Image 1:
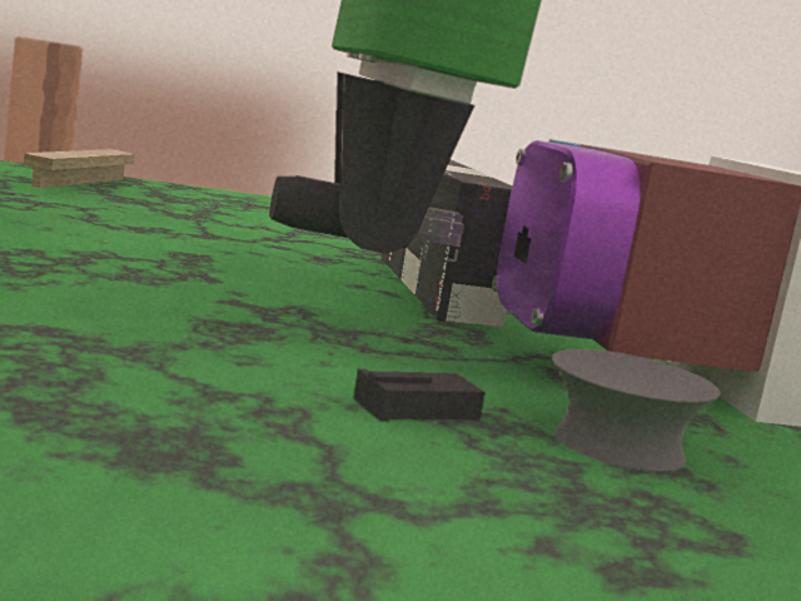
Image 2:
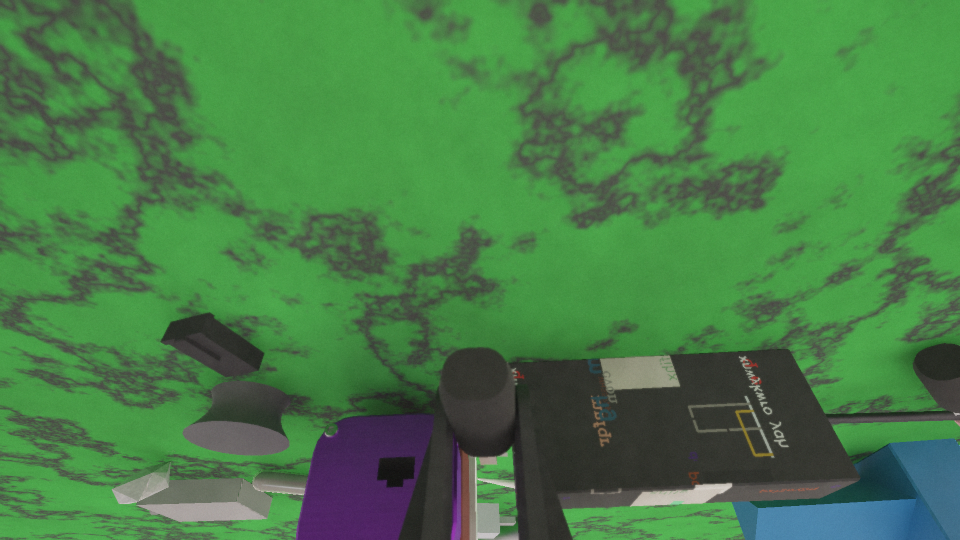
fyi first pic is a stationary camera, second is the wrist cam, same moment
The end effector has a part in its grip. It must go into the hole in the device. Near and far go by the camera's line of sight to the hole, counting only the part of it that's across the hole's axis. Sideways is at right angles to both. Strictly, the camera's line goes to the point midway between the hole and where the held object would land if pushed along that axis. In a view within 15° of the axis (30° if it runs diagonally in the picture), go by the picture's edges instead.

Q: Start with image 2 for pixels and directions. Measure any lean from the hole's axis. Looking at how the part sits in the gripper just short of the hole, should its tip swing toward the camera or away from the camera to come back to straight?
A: Its tip should swing 2° toward the camera.
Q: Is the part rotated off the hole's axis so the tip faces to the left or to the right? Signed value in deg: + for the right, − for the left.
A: 3
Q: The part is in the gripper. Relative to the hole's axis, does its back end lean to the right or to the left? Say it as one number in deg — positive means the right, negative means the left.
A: -3
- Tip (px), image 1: [457, 232]
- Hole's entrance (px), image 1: [522, 247]
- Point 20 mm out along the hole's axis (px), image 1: [450, 237]
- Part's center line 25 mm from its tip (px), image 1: [375, 216]
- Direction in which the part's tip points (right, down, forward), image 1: [0.96, 0.16, 0.25]
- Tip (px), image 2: [488, 445]
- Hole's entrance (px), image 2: [396, 468]
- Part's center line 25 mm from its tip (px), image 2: [483, 419]
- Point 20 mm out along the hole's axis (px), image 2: [383, 447]
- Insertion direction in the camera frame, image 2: [0.04, 0.65, 0.76]
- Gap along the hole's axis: 10 mm
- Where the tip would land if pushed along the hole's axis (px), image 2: [489, 456]
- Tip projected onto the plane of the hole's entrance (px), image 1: [490, 237]
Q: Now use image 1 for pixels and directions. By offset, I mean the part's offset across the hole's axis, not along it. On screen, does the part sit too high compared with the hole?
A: Yes
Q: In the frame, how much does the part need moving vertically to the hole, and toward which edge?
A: 2 mm, toward the bottom edge
